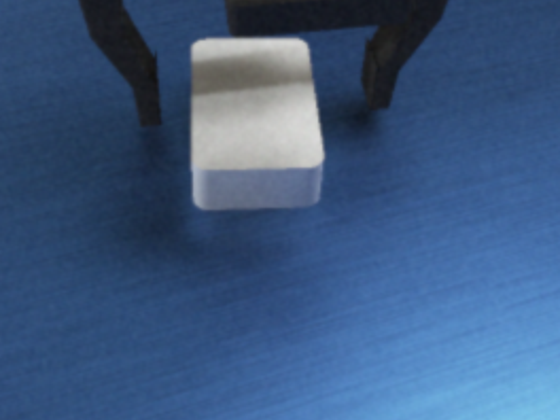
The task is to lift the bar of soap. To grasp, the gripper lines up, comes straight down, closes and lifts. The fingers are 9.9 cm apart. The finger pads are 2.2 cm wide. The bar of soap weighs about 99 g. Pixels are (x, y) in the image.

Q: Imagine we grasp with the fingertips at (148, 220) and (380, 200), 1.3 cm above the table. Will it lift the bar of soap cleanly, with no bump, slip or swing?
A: No
